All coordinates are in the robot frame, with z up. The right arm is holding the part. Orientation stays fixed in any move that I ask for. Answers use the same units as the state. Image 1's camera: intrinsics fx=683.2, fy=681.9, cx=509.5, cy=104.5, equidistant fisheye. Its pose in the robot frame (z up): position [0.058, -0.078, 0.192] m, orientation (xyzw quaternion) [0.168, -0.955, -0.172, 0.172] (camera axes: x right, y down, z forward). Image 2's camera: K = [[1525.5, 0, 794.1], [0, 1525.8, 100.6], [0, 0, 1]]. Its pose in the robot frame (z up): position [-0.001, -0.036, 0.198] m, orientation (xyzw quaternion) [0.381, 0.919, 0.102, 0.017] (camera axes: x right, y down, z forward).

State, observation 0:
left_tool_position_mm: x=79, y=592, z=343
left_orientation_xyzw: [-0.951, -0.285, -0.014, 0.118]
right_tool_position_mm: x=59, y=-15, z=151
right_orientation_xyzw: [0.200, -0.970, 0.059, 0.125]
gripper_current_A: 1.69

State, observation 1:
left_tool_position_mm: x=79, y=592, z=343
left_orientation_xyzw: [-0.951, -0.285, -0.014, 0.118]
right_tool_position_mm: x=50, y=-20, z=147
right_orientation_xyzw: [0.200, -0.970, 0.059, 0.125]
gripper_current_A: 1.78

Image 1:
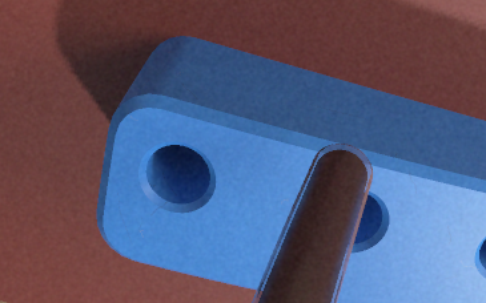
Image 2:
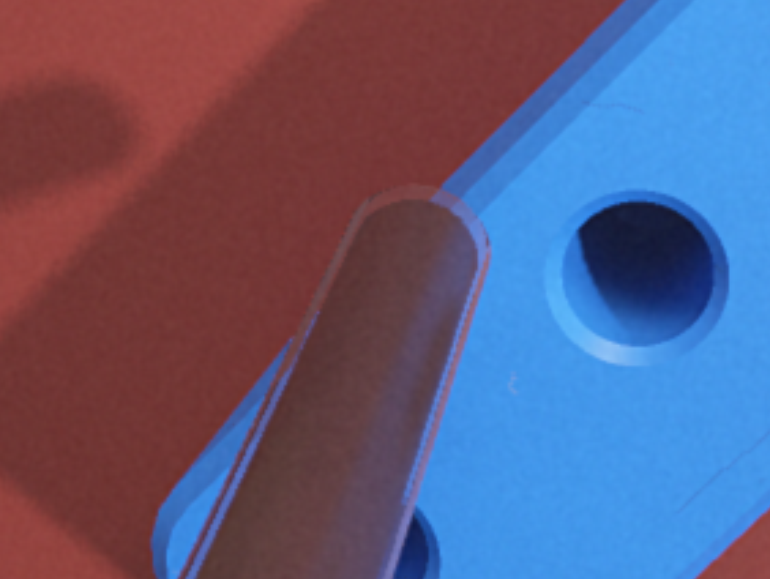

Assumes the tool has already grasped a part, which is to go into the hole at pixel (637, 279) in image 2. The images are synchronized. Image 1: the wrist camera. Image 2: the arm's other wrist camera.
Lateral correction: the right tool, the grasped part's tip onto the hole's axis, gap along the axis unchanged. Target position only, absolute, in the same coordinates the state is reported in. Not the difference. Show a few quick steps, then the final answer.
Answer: Now at x=50, y=-20, z=147
Move by x=-6, y=15, z=0
x: 50 - 6 = 44
y: -20 + 15 = -5
z: 147 + 0 = 147
=> x=44, y=-5, z=147
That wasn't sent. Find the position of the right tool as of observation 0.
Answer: x=59, y=-15, z=151
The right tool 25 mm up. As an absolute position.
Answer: x=50, y=-20, z=172
